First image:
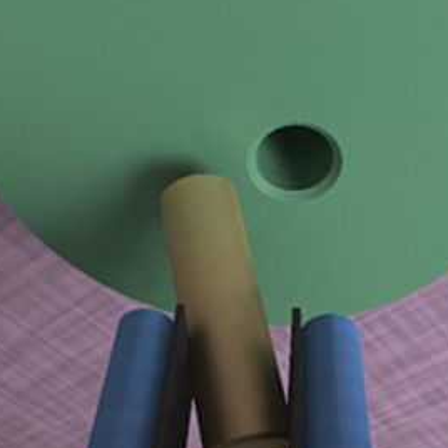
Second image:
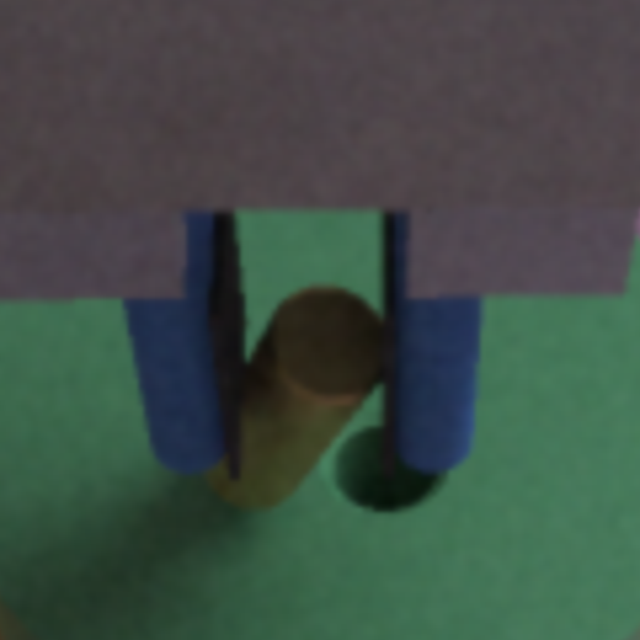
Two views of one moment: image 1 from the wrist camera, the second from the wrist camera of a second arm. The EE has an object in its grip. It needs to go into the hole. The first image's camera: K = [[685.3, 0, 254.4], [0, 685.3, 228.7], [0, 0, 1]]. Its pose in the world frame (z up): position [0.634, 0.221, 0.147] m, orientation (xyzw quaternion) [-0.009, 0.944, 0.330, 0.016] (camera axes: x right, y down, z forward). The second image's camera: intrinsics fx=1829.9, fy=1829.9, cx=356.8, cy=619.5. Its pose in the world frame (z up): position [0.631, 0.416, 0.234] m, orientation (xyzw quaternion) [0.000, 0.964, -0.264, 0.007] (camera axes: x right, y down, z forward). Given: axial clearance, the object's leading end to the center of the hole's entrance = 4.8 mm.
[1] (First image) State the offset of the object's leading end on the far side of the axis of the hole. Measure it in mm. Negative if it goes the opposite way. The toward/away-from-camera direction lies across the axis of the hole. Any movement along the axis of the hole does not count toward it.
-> 4.5
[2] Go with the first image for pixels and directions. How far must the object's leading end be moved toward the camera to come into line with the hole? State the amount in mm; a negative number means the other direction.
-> 4.5
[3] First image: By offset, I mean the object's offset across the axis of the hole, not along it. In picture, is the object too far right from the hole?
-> No
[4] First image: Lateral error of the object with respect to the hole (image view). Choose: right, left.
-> Left
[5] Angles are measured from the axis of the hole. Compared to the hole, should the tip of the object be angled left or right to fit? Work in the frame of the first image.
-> Right.
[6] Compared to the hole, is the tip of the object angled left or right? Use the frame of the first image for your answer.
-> Left.
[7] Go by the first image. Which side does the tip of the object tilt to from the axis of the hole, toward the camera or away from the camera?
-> toward
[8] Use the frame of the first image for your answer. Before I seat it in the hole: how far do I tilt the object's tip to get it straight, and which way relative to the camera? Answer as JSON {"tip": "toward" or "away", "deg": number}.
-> {"tip": "away", "deg": 19}
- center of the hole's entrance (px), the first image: (294, 163)
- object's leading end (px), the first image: (197, 194)
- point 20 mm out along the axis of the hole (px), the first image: (295, 239)
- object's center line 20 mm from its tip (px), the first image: (219, 301)
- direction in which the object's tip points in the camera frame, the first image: [-0.21, -0.83, 0.52]
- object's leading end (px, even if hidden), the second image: (252, 461)
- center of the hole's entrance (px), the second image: (385, 461)
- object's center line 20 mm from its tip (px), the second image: (284, 411)
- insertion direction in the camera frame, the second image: [0.01, 0.51, 0.86]
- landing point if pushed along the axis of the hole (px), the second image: (254, 484)
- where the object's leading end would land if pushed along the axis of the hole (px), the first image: (200, 177)
